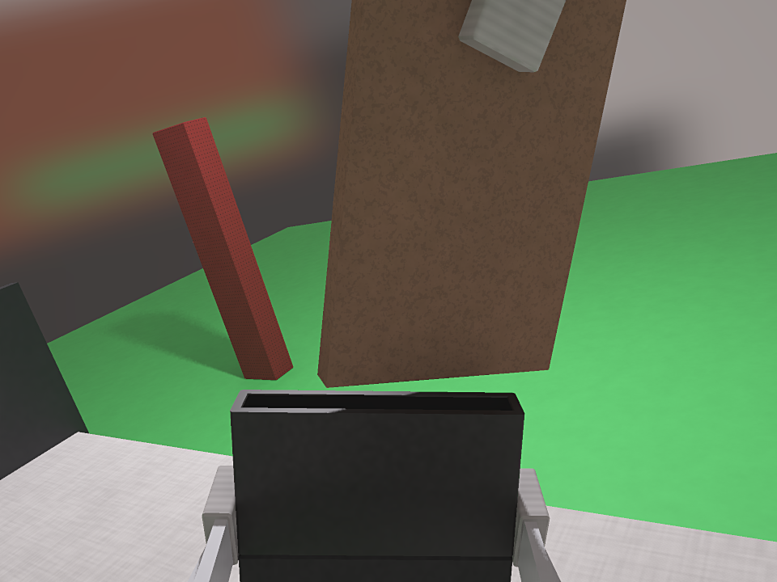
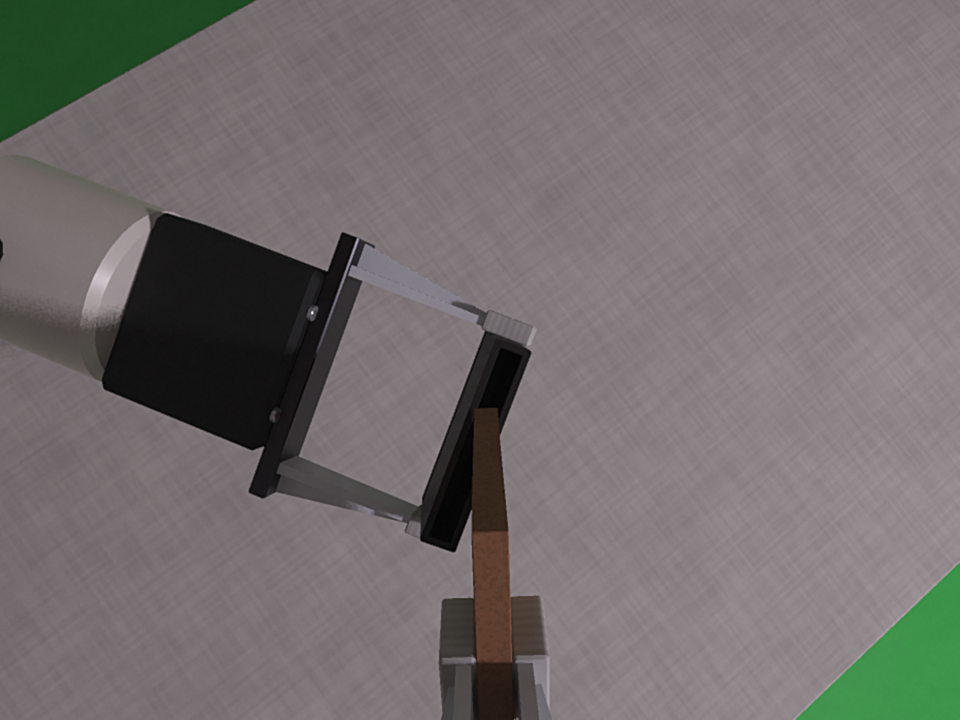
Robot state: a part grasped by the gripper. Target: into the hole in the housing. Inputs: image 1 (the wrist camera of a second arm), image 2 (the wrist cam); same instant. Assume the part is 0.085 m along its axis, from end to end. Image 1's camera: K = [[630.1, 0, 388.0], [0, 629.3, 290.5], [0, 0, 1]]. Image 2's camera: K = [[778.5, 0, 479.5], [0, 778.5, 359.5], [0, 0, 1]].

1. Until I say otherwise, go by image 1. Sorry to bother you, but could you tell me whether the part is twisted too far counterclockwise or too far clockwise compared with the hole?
Counterclockwise
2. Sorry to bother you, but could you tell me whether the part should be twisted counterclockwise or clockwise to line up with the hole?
Clockwise
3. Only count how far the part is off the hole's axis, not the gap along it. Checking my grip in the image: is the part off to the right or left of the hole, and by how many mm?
Right, 13.6 mm
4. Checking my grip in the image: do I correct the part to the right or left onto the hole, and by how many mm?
Left, 13.6 mm
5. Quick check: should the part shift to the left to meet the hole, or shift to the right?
It should shift to the left.
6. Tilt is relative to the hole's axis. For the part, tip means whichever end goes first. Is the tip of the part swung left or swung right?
It's swung left.
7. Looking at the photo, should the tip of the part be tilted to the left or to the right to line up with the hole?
To the right.
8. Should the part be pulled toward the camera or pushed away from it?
pulled
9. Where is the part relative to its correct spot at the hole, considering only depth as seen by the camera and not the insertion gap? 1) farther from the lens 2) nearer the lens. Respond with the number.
1
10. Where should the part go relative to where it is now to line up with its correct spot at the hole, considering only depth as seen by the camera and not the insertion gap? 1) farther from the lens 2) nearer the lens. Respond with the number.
2
